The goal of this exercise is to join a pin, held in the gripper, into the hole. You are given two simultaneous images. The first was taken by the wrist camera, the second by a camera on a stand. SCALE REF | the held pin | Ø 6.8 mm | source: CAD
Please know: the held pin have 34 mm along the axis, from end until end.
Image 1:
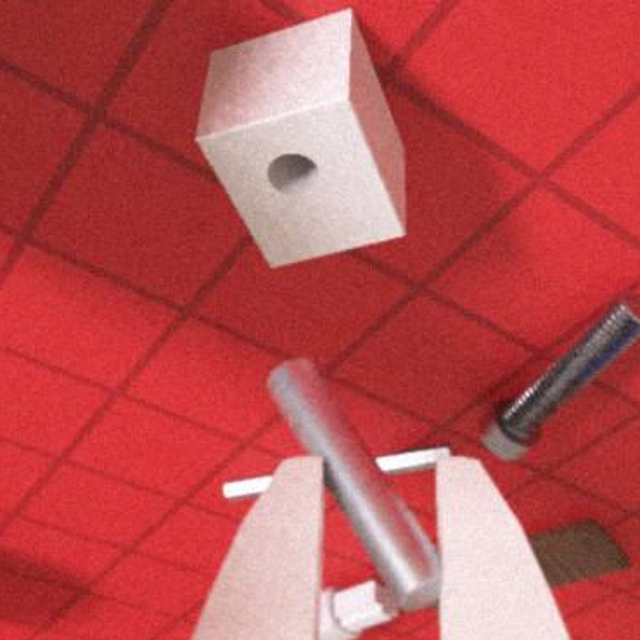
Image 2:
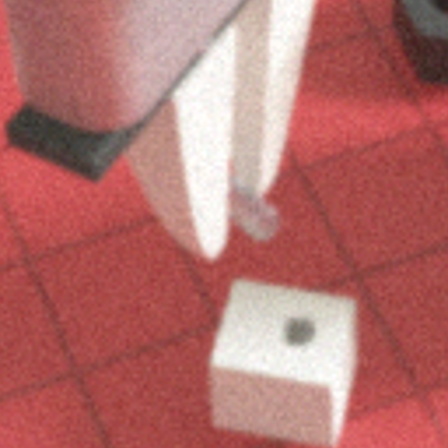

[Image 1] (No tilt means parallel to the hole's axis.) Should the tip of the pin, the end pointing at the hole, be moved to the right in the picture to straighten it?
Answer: Yes

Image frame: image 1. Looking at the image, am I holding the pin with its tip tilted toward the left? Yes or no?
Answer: Yes

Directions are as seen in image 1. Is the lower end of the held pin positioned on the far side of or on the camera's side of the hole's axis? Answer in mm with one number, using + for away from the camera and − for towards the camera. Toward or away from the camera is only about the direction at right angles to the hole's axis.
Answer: 7

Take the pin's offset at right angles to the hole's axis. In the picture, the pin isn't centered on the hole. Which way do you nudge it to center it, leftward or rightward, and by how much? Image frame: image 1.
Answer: Leftward, 2 mm

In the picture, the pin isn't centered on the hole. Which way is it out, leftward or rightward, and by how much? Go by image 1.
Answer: Rightward, 2 mm
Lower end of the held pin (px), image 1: (289,375)
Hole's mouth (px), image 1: (294,175)
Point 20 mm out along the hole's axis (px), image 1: (285,277)
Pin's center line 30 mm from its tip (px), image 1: (407,562)
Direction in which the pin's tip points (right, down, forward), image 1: [-0.49, -0.72, 0.50]
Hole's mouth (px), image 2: (298,331)
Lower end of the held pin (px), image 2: (263,223)
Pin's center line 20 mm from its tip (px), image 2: (232,197)
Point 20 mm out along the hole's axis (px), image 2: (295,269)
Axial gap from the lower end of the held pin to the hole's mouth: 31 mm
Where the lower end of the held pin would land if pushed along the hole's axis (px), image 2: (267,319)
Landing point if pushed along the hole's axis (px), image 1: (301,213)
